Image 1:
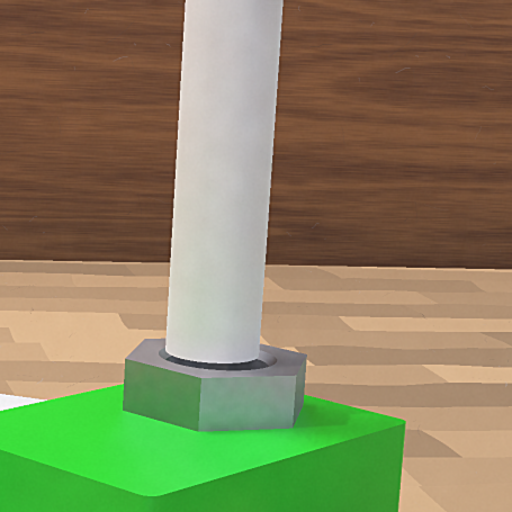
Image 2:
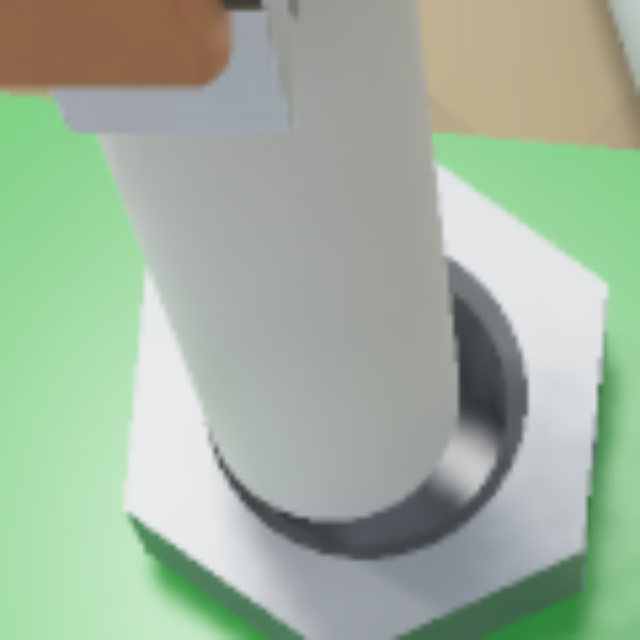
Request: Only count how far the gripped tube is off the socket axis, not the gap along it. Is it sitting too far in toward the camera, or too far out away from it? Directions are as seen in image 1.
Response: Too far in toward the camera
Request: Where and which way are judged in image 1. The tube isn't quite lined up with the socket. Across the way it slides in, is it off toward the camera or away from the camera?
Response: toward
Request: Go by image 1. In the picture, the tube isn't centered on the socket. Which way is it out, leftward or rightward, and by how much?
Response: Leftward, 1.4 mm
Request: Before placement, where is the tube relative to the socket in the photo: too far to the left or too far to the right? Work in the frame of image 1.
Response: It's too far to the left.
